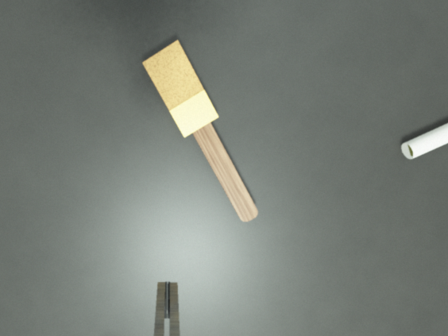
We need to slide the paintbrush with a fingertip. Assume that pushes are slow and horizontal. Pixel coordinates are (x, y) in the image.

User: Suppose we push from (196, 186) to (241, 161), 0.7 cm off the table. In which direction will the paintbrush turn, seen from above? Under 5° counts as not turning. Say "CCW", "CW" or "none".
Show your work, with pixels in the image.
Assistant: In the image, it goes mostly right.
The center of mass is at (201, 129).
The push's line passes below the center of mass.
Pushing right, below the center of mass, turns it counterclockwise.
Answer: CCW
